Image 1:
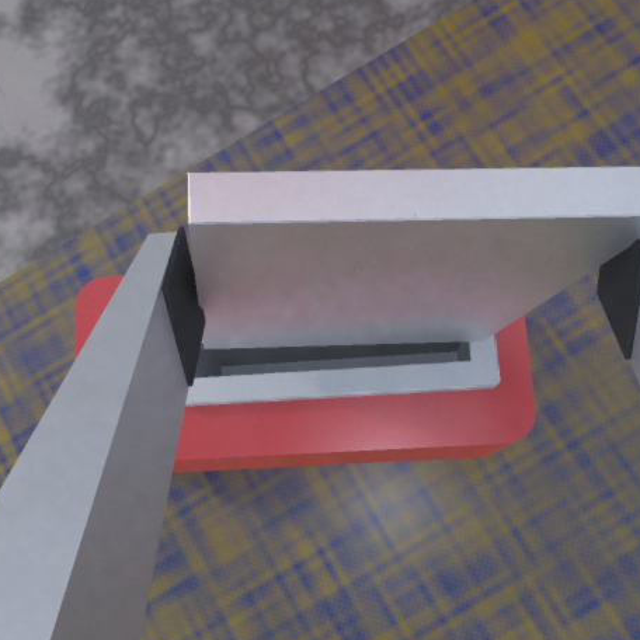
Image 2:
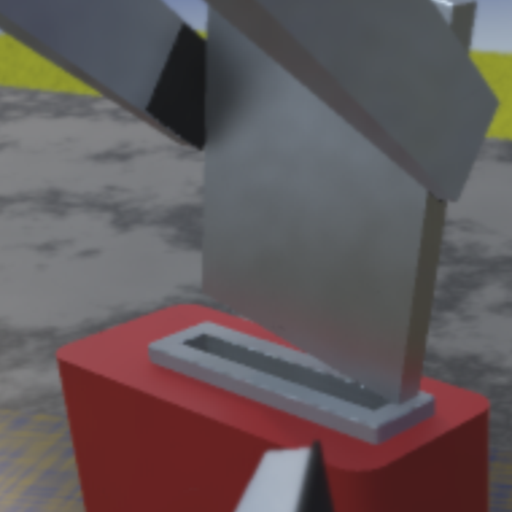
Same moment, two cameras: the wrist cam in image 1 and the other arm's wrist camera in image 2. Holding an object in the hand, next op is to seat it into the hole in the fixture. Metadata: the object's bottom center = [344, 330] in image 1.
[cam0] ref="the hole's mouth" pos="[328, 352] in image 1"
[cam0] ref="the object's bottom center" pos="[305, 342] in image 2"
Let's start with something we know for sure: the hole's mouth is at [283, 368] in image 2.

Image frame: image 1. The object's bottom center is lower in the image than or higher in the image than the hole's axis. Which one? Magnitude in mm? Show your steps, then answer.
Bottom at [344, 330], hole at [328, 352]
Gap along the axis ≈ 5.7 mm
Pushed straight in, it lands at [346, 335]
Its miss has a component of 15.9 px up in the image
Scale that way ≈ 4.75 px/mm
Offset = 15.9 / 4.75 = 3.3 mm
So: 3.3 mm higher

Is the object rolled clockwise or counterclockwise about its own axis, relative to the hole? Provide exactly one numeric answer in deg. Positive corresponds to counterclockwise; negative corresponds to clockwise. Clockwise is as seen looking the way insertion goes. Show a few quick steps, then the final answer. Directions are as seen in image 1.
Across its bottom, its midline runs from [204, 334] to [481, 326]
Matched to the hole, that would run from [204, 334] to [481, 326]
So it's rolled about 0°
So: 0
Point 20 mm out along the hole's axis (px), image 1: [319, 332]
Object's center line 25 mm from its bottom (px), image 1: [365, 299]
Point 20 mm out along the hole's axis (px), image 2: [275, 274]
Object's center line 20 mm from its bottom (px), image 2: [312, 251]
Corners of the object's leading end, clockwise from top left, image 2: [201, 292], [223, 284], [418, 396], [397, 406]
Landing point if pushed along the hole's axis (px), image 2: [307, 368]
